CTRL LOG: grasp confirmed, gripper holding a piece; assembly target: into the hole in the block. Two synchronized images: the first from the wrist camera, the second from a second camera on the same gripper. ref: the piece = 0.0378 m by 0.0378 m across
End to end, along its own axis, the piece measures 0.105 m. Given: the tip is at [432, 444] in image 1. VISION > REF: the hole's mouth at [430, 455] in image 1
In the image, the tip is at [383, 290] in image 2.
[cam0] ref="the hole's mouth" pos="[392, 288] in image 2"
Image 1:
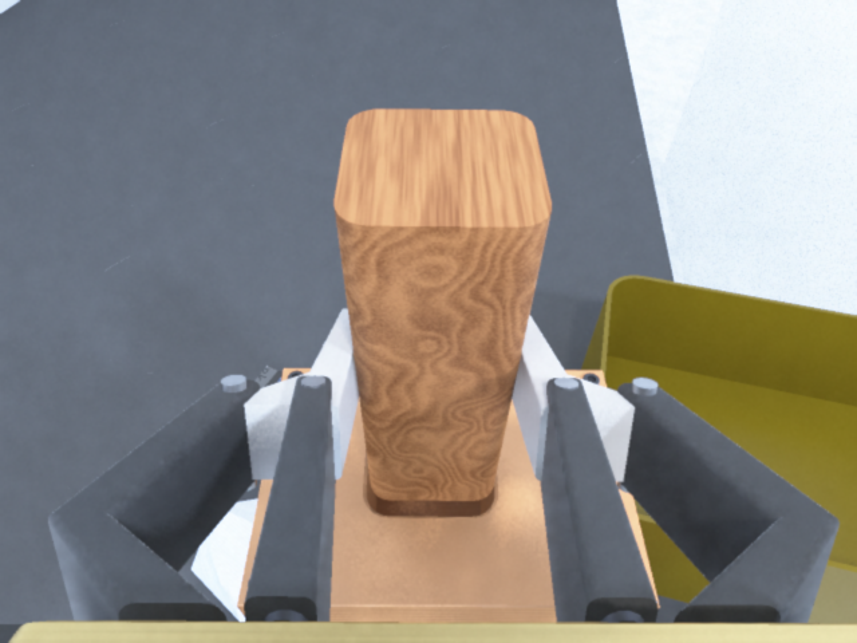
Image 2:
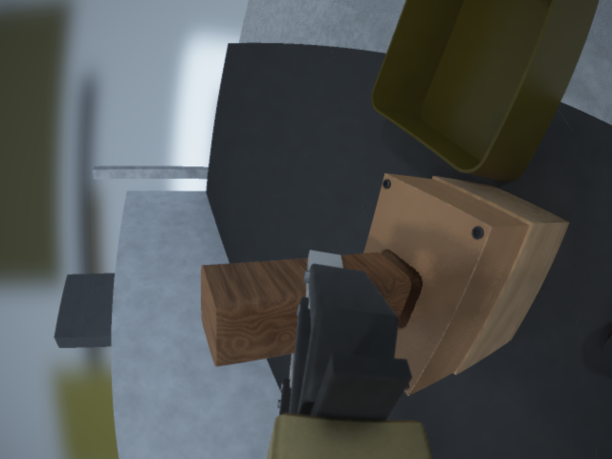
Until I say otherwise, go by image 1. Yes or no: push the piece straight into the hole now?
Yes. It's lined up and straight, so push it straight in.
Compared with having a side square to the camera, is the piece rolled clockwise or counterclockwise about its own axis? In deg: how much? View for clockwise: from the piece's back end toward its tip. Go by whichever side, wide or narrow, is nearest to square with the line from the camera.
Counterclockwise, 2.1°
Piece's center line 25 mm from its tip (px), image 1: [433, 400]
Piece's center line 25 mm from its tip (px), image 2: [350, 296]
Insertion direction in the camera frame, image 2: [0.89, -0.03, 0.46]
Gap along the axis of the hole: 7.1 mm
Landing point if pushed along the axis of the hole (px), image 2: [392, 288]
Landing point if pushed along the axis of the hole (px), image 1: [431, 455]
